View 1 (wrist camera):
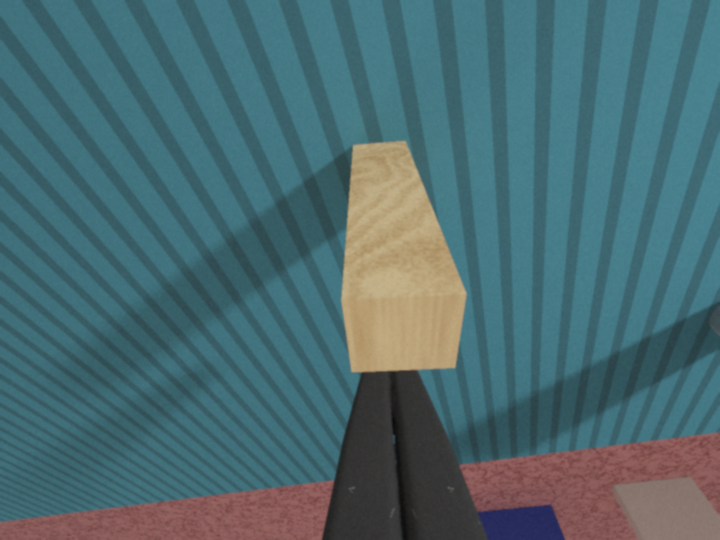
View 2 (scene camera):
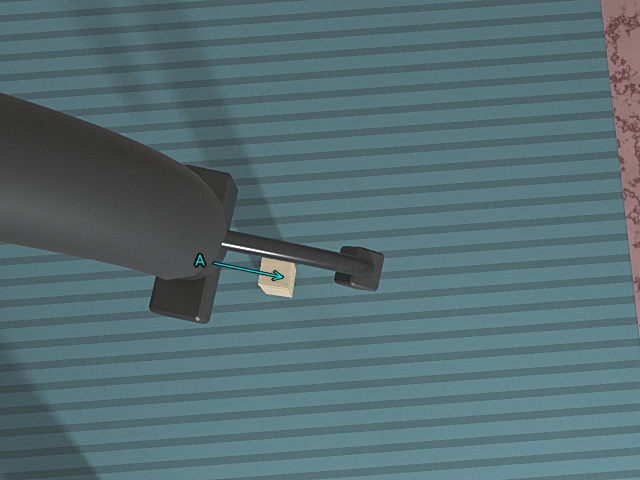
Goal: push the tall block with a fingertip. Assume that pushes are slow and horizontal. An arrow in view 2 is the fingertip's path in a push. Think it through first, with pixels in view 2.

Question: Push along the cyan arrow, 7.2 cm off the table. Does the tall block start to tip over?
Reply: Center of mass: (278, 276)
Path: (214, 263) to (281, 277)
The push is 7.2 cm up, and the edge of the base is 1.2 cm past the center of mass.
Tipping takes table friction over about 0.2, and most tables have more.
Answer: Yes.
